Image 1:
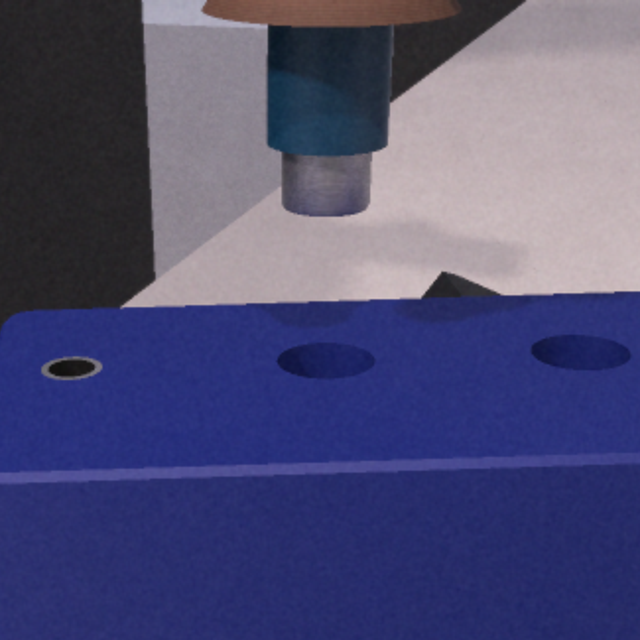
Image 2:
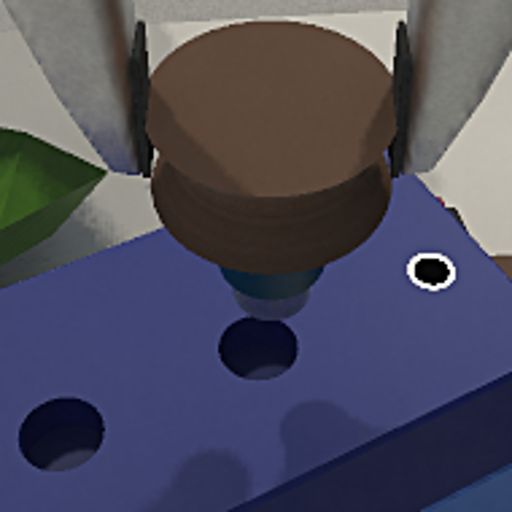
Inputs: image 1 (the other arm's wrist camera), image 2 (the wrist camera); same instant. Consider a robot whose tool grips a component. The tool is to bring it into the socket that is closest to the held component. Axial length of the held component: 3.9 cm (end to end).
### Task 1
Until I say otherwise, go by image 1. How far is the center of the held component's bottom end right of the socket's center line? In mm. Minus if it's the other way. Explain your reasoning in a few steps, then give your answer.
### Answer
Leading end at [325, 206], socket at [325, 360]
Gap along the axis ≈ 20.1 mm
Pushed straight in, it lands at [323, 347]
Its miss has a component of 2.7 px left
Scale that way ≈ 7.17 px/mm
Offset = 2.7 / 7.17 = 0.4 mm
Final answer: -0.4
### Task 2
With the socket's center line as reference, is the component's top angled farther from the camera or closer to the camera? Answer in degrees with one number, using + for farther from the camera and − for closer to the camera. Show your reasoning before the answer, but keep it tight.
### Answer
Leading end at [325, 206]
20 mm back along its center line: [329, 48]
If it were straight, that would be at [327, 49]
The difference has a component of 0.8 px farther from the camera
At about 1.46 px/mm, that's 0.8 / 1.46 = 0.5 mm
Its top leans asin(0.5 / 20) = 1° that way, so its leading end points closer to the camera
Final answer: 1
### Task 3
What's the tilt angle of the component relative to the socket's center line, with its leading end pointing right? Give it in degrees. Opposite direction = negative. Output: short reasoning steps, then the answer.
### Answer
Leading end at [325, 206]
20 mm back along its center line: [329, 48]
If it were straight, that would be at [327, 49]
The difference has a component of 2.5 px right
At about 7.87 px/mm, that's 2.5 / 7.87 = 0.3 mm
Its top leans asin(0.3 / 20) = 1° that way, so its leading end points left
Final answer: -1
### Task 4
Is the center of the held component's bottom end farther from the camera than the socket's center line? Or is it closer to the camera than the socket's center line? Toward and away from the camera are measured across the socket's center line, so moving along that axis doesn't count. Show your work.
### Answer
Image 1: leading end at [325, 206], socket at [325, 360]
Image 2: leading end at [271, 291], socket at [258, 347]
Let g be the gap along the axis, d the offset away from image 1's camera, and s the offset to the right in image 1
s ≈ -0.4 mm
In image 1 it looks 20.4 mm out along the axis: 0.93 g + 0.37 d = 20.4
In image 2 it looks 8.5 mm out along the axis: 0.59 g - 0.75 d - 0.31 s = 8.5
Solving: g = 20.1 mm, d = 4.6 mm
Final answer: farther
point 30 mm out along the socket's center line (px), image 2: [256, 226]
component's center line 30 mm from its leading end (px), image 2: [271, 153]
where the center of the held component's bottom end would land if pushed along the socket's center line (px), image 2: [271, 367]
